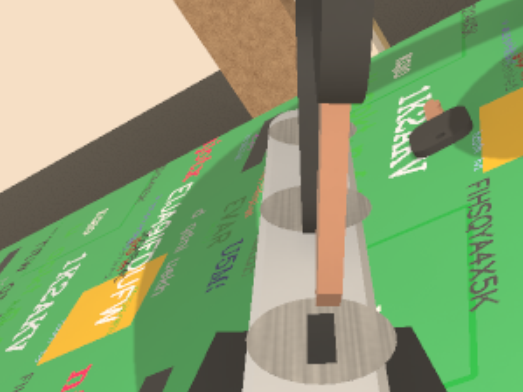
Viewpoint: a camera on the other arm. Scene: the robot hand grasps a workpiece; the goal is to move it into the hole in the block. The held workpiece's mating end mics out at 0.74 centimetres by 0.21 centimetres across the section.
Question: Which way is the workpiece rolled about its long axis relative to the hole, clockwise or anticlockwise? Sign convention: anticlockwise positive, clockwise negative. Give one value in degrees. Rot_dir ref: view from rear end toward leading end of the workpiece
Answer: 0

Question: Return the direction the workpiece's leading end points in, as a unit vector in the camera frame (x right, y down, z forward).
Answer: [-0.01, 0.90, 0.43]

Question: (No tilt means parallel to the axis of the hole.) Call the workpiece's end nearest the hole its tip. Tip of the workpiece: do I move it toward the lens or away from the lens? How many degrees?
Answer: Toward the lens, 2°

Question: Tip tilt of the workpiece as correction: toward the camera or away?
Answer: As correction, the tip should be tilted 2° toward the camera.

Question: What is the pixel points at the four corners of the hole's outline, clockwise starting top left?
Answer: (306,314), (333,313), (337,363), (307,364)

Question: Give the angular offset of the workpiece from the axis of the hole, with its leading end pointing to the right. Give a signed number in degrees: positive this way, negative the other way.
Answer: -3

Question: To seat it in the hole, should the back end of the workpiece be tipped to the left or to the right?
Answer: left

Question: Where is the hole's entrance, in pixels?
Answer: (321,337)

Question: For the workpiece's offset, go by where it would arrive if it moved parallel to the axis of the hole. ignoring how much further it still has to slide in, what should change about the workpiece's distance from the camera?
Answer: make it closer

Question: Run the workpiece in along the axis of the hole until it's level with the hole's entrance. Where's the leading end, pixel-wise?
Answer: (327,330)

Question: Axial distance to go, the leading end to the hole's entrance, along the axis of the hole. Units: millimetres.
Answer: 3 mm

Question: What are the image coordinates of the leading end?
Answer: (327,299)
